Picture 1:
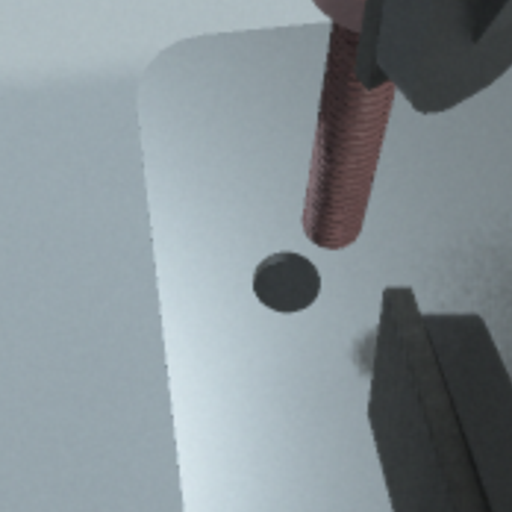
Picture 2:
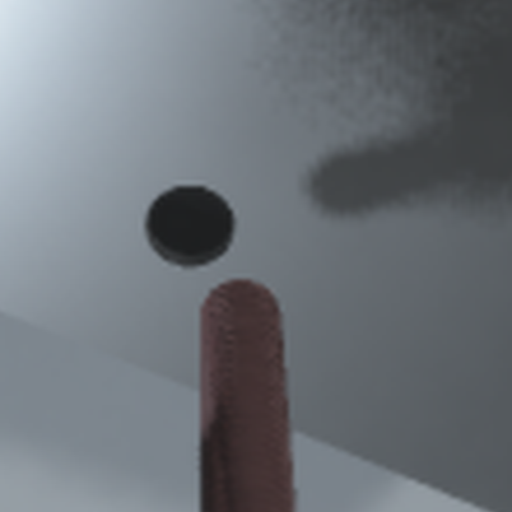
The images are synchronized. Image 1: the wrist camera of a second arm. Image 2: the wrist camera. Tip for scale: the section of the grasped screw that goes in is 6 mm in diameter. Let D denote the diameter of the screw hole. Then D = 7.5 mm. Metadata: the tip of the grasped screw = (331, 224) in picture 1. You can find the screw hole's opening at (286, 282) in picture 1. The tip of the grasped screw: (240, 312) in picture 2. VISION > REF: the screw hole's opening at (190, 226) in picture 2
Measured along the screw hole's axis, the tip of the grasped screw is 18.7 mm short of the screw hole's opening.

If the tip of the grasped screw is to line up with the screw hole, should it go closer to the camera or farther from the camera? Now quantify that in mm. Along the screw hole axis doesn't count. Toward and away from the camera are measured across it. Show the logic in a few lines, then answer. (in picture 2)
Picture 2: tip at (240, 312), screw hole at (190, 226)
Picture 1: tip at (331, 224), screw hole at (286, 282)
Let g be the gap along the axis, d the offset away from picture 2's camera, and s the offset to the right in picture 2
s ≈ 4.3 mm
In picture 2 it looks 6.0 mm out along the axis: 0.4 g + 0.91 d - 0.03 s = 6.0
In picture 1 it looks 6.0 mm out along the axis: 0.45 g - 0.53 d - 0.72 s = 6.0
Solving: g = 18.5 mm, d = -1.4 mm
Final answer: 1.4 mm farther

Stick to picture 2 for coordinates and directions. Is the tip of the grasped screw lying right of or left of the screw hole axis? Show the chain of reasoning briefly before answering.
Tip at (240, 312), screw hole at (190, 226)
Gap along the axis ≈ 18.7 mm
Pushed straight in, it lands at (242, 213)
Its miss has a component of 51.7 px right
Scale that way ≈ 11.99 px/mm
Offset = 51.7 / 11.99 = 4.3 mm
Final answer: right

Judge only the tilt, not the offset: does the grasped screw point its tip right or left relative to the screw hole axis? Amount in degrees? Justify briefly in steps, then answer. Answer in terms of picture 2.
Tip at (240, 312)
20 mm back along its center line: (245, 453)
If it were straight, that would be at (237, 453)
The difference has a component of 7.7 px right
At about 15.7 px/mm, that's 7.7 / 15.7 = 0.5 mm
Its back end leans asin(0.5 / 20) = 1° that way, so its tip points left
Final answer: 1° left

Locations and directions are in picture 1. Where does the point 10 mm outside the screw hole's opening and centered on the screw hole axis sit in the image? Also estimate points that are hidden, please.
(291, 238)

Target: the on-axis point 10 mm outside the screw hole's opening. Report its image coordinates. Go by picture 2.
(185, 277)

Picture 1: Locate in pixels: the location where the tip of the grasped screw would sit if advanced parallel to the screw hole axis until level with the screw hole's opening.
(318, 307)
